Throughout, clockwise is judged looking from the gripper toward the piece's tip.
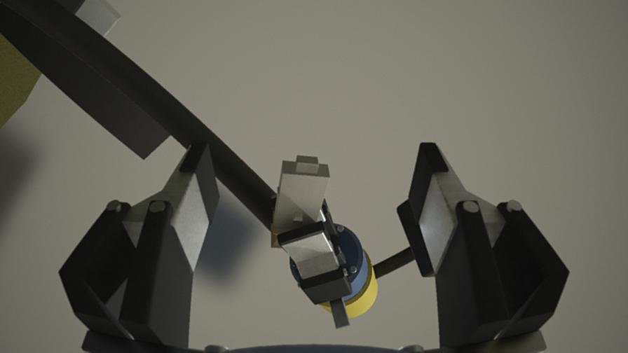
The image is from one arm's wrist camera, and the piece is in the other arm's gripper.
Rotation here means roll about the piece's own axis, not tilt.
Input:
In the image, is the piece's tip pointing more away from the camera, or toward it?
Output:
toward
